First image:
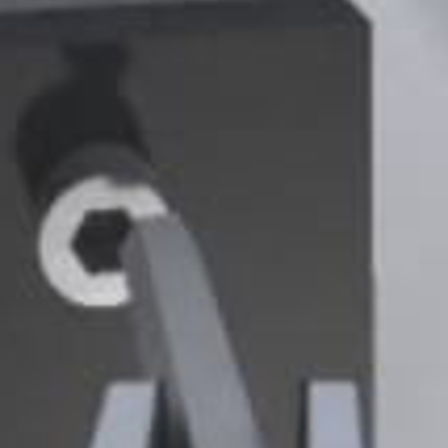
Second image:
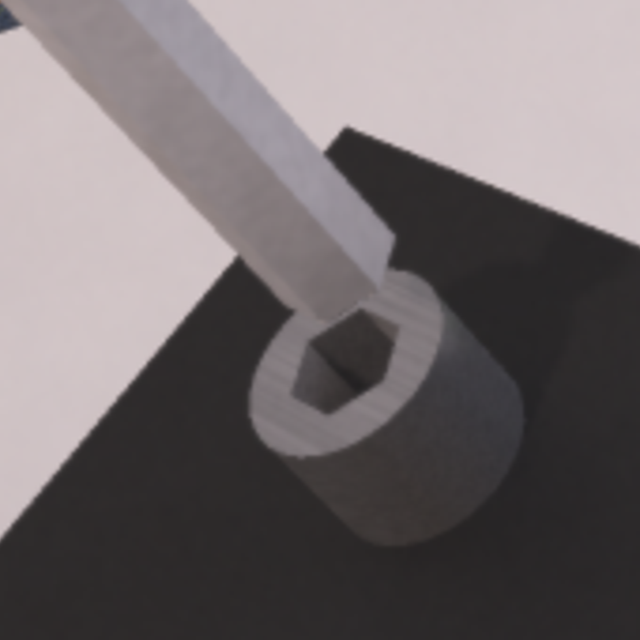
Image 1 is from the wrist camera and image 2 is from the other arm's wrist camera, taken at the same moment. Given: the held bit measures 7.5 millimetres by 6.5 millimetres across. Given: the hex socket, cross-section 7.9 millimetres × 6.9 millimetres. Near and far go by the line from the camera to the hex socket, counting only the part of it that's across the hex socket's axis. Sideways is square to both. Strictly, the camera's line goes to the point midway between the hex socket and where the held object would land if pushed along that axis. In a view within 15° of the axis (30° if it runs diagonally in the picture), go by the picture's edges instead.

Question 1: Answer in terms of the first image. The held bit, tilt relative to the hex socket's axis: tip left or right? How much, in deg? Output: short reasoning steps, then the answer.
Tip at (157, 245)
30 mm back along its center line: (198, 402)
If it were straight, that would be at (198, 402)
The difference has a component of 0.0 px right
At about 13.12 px/mm, that's 0.0 / 13.12 = 0.0 mm
Its back end leans asin(0.0 / 30) = 0° that way
=> 0 degrees

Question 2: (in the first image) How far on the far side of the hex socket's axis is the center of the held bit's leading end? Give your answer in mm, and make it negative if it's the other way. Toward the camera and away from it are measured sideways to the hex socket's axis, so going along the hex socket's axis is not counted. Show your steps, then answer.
The first image: tip at (157, 245), hex socket at (106, 241)
The second image: tip at (344, 275), hex socket at (345, 361)
Let g be the gap along the axis, d the offset away from the first image's camera, and s the offset to the right in the first image
s ≈ 4.8 mm
In the first image it looks 1.5 mm out along the axis: 0.39 g + 0.92 d - 0.04 s = 1.5
In the second image it looks 3.6 mm out along the axis: 0.77 g - 0.26 d - 0.58 s = 3.6
Solving: g = 7.8 mm, d = -1.5 mm
=> -1.5

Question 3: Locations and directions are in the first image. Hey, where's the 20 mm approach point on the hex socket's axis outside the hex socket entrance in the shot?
(122, 332)

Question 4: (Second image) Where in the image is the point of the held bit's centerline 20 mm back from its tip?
(147, 57)

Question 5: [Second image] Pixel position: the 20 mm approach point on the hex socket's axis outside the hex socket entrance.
(156, 159)

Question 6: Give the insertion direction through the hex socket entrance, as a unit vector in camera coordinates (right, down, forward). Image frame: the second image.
[0.44, 0.65, 0.62]

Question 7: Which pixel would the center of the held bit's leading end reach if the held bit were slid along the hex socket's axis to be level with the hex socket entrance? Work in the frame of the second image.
(413, 351)

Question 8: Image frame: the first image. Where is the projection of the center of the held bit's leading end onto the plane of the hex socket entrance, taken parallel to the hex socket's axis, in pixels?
(149, 214)
